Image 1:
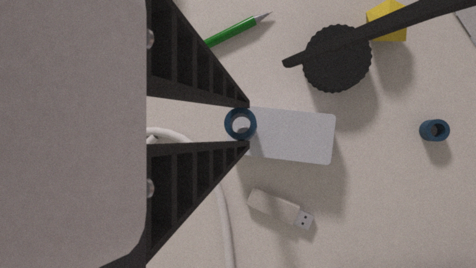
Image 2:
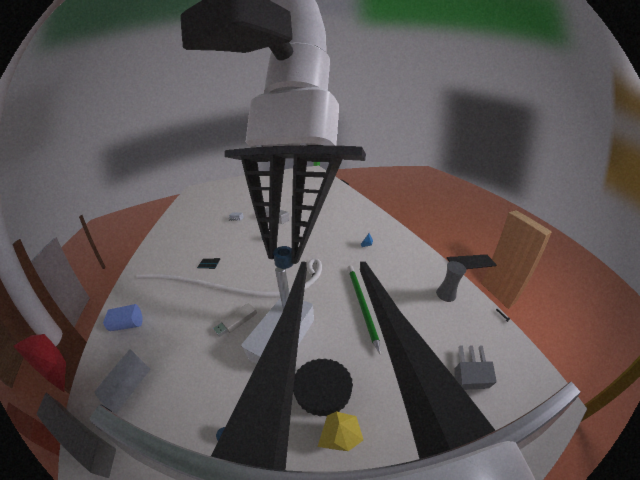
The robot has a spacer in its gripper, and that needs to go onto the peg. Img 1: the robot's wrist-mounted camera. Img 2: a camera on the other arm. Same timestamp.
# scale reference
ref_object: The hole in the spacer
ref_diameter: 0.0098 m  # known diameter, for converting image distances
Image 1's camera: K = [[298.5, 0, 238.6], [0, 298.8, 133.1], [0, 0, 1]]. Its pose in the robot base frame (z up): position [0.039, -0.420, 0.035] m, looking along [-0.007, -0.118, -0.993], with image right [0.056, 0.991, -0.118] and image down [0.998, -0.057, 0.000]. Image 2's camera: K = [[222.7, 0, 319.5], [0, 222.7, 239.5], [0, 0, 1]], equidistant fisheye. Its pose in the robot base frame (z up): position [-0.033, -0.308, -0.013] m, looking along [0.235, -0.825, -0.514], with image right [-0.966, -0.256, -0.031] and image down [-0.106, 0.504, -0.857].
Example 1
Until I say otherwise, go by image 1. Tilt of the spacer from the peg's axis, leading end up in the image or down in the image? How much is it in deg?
Down, 6°
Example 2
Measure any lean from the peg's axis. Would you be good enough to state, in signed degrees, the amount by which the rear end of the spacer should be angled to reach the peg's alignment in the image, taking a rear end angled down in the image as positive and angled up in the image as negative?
+6°
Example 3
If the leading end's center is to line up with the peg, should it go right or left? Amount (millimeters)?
Right, 0.5 mm
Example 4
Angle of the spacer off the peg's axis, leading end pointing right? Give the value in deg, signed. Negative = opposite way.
-2
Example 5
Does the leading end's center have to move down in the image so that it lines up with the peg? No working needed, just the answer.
Yes
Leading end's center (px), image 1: (241, 126)
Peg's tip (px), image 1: (244, 134)
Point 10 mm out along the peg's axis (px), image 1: (242, 134)
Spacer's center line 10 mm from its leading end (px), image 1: (240, 123)
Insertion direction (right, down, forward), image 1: [0.12, 0.00, 0.99]
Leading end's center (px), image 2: (284, 262)
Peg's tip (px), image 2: (280, 268)
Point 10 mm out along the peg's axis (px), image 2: (278, 258)
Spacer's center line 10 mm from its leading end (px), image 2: (283, 252)
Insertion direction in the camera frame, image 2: [0.03, 0.86, 0.51]
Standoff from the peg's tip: 7.1 mm
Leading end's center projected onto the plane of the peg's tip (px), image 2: (285, 269)
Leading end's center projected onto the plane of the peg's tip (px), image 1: (243, 126)
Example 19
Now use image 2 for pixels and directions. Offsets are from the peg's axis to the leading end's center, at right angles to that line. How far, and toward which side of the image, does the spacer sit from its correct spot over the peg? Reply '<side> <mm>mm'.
right 4.0mm
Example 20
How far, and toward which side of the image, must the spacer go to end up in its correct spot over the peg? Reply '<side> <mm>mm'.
left 4.0mm
